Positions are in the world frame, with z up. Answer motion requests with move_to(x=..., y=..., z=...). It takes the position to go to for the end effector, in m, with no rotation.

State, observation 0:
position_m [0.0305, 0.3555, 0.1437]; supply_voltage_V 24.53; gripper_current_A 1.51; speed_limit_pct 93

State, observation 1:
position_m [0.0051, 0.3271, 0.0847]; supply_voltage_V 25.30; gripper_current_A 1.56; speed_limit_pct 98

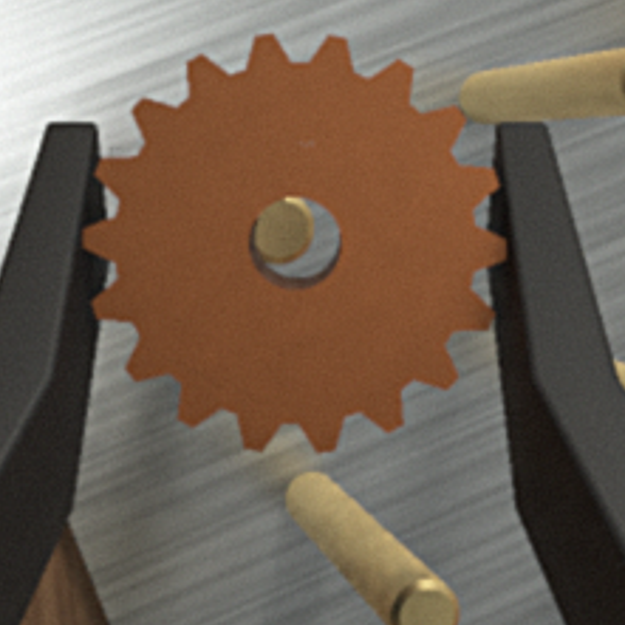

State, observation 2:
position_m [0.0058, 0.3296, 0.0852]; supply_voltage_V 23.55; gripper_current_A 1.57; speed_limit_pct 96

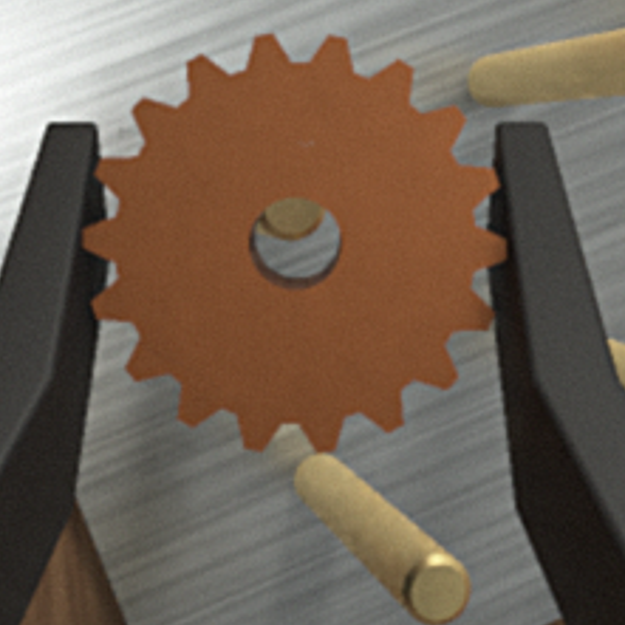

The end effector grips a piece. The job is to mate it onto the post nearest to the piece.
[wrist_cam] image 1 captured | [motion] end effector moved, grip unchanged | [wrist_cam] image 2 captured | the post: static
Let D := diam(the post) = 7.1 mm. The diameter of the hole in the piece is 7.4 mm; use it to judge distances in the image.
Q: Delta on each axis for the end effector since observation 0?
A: [-0.0247, -0.0259, -0.0585]
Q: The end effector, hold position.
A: move_to(x=0.0058, y=0.3296, z=0.0852)
